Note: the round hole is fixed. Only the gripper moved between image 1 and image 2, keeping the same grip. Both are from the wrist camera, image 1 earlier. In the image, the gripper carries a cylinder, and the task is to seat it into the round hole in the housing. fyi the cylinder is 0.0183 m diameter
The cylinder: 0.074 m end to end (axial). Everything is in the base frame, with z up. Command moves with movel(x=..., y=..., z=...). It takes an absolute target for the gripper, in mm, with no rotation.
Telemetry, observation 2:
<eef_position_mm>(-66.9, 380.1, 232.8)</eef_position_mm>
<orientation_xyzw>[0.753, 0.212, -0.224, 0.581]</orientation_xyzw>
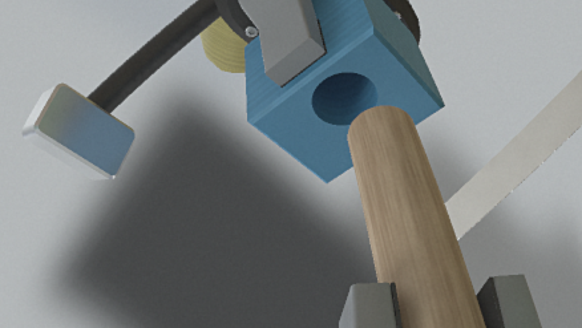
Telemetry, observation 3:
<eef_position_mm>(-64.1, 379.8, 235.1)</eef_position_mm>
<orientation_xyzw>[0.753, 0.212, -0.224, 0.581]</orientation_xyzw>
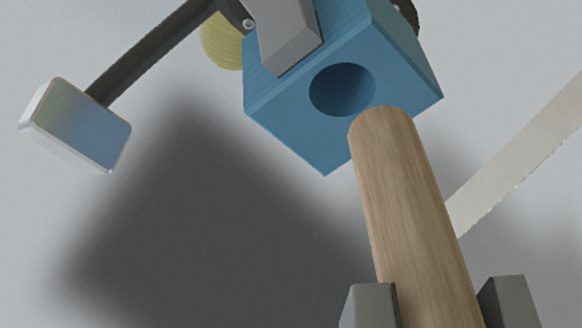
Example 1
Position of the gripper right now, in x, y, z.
(-64.1, 379.8, 235.1)
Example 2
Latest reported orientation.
[0.753, 0.212, -0.224, 0.581]
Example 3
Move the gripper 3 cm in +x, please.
movel(x=-34.1, y=379.8, z=235.1)
